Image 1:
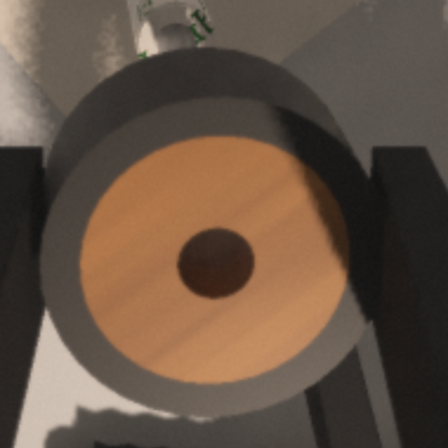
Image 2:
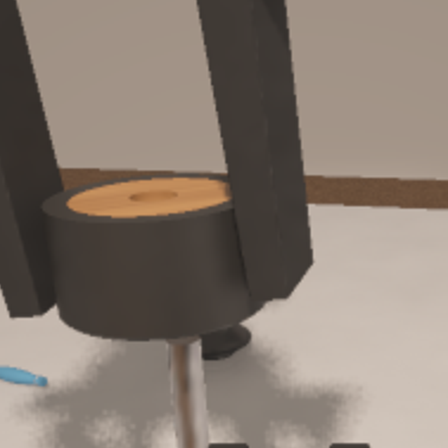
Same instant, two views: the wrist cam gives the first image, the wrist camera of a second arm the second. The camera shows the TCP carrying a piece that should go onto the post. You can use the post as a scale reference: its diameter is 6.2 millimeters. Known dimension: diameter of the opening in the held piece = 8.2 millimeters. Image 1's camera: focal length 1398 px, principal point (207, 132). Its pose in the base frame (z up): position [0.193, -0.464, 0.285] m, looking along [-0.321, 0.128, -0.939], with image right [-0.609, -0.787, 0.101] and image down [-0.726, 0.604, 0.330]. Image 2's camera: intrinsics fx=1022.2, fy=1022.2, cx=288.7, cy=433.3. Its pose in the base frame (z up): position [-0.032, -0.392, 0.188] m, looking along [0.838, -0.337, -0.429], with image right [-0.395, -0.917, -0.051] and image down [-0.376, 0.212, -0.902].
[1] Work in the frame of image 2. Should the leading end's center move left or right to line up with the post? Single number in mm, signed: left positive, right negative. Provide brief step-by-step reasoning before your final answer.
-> Leading end at (164, 306), post at (182, 339)
Gap along the axis ≈ 6.4 mm
Pushed straight on, it lands at (168, 340)
Its miss has a component of 14.2 px left
Scale that way ≈ 5.64 px/mm
Offset = 14.2 / 5.64 = 2.5 mm
So: -2.5

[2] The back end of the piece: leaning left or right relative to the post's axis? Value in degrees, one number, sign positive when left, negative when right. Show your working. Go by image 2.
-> Leading end at (164, 306)
10 mm back along its center line: (158, 250)
If it were straight, that would be at (158, 250)
The difference has a component of 0.0 px right
At about 5.88 px/mm, that's 0.0 / 5.88 = 0.0 mm
Its back end leans asin(0.0 / 10) = 0° that way
So: 0
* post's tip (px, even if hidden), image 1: (212, 166)
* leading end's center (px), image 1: (198, 195)
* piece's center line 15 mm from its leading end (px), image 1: (211, 247)
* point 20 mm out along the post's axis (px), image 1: (231, 232)
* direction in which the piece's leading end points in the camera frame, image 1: [-0.10, -0.33, 0.94]
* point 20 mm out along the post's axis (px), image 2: (171, 228)
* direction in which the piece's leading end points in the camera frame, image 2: [0.05, 0.90, 0.43]
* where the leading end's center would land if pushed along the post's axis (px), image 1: (193, 175)
